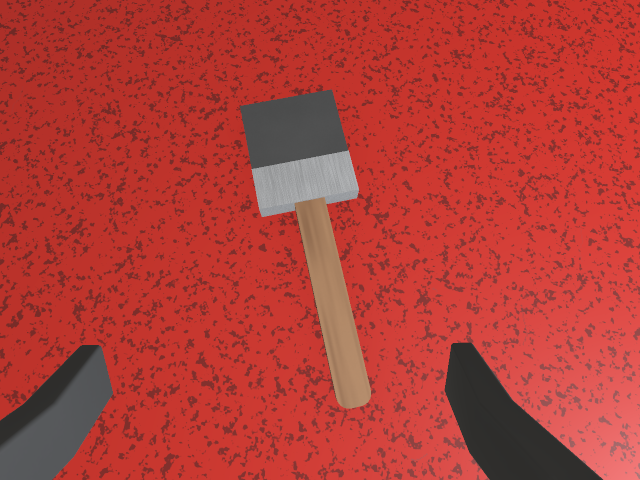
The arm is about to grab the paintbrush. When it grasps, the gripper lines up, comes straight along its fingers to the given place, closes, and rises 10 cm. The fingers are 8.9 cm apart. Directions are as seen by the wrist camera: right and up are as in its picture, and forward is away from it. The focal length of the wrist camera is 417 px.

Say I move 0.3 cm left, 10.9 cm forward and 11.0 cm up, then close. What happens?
The fingers miss it, and close on air.

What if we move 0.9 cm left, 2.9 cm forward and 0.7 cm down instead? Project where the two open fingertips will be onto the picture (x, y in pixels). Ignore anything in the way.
[125, 364] and [395, 362]

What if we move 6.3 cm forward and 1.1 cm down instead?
[185, 348] and [401, 347]

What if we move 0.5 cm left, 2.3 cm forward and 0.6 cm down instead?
[130, 367] and [410, 365]

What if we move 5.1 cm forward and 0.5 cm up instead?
[175, 315] and [406, 314]
